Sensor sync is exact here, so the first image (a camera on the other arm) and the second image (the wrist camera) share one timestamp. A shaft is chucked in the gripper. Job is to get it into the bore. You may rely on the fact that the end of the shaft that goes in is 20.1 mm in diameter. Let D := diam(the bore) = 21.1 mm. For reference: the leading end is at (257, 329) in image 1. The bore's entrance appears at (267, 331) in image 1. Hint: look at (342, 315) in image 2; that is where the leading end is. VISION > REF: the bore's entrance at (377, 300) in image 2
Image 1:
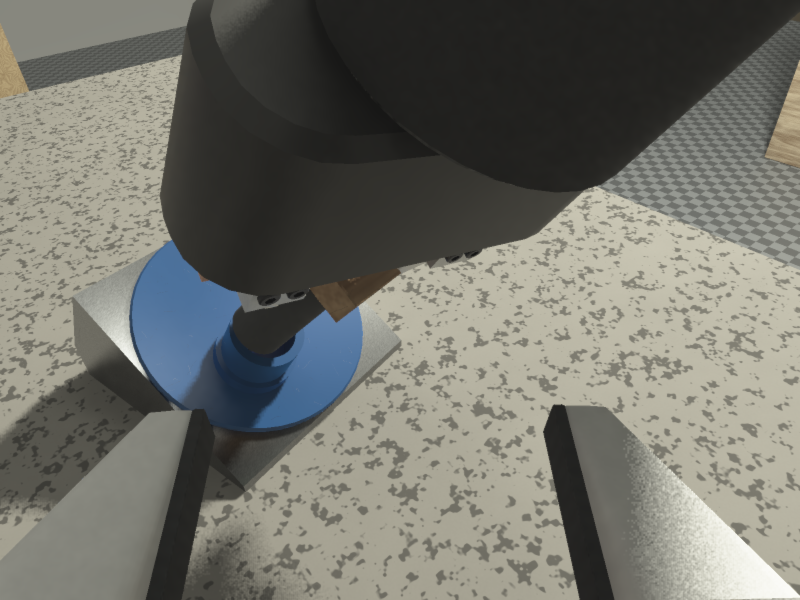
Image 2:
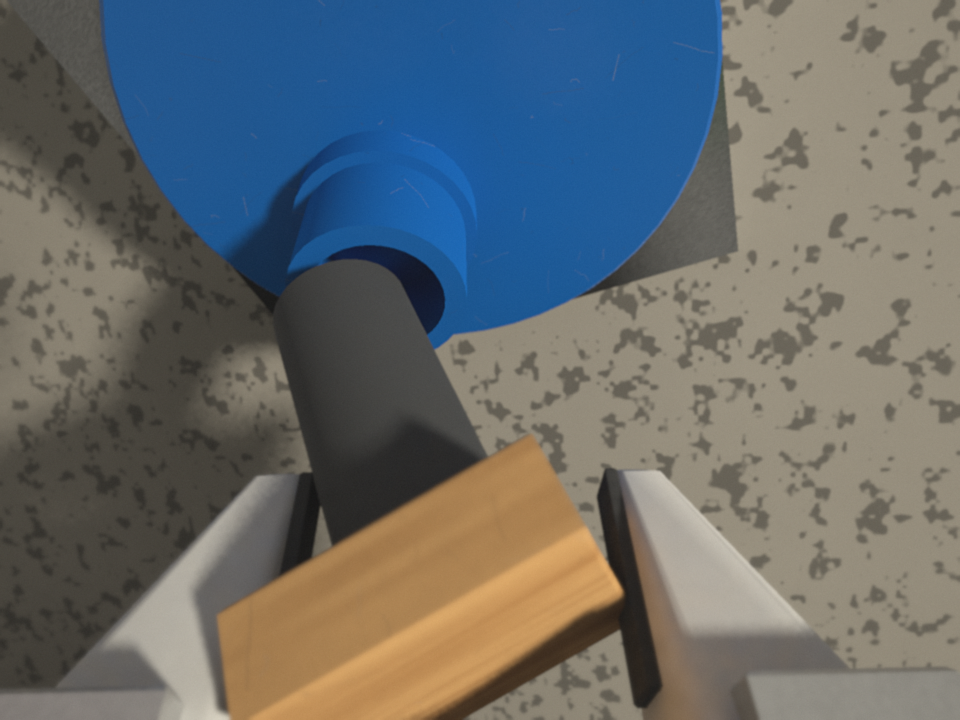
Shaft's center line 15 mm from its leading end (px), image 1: (280, 308)
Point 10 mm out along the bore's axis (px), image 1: (274, 319)
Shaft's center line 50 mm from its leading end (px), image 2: (463, 632)
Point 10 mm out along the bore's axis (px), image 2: (371, 346)
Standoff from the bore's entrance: 4 mm
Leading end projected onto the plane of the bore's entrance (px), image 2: (345, 298)
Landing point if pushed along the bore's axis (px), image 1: (254, 333)
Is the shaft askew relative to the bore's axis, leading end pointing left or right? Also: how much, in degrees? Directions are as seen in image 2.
Left, 20 degrees
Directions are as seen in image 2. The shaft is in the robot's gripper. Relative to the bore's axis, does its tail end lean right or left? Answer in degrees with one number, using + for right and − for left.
20
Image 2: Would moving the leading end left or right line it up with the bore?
Right
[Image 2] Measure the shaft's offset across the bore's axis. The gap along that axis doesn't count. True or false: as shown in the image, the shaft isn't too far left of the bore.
False
